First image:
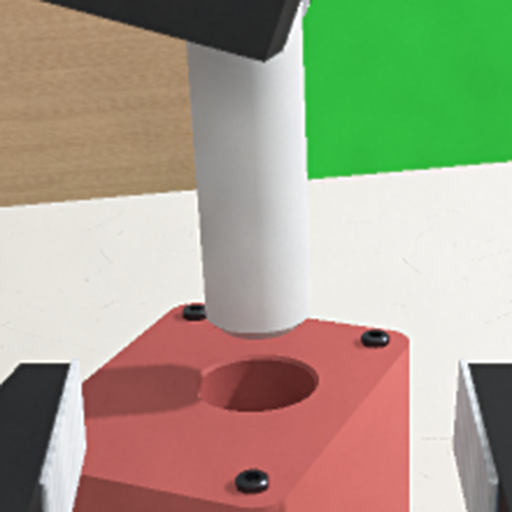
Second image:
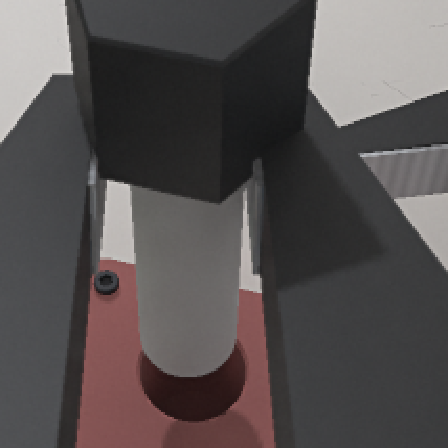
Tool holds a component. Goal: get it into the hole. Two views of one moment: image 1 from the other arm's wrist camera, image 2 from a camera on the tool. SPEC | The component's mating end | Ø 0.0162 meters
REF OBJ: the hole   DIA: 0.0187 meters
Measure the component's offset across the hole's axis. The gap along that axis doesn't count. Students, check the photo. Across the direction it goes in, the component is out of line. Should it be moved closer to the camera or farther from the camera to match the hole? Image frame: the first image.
Closer
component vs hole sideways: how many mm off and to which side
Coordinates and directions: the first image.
0.9 mm, right
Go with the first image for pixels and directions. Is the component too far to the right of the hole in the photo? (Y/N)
Y
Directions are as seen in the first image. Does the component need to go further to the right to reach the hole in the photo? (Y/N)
N
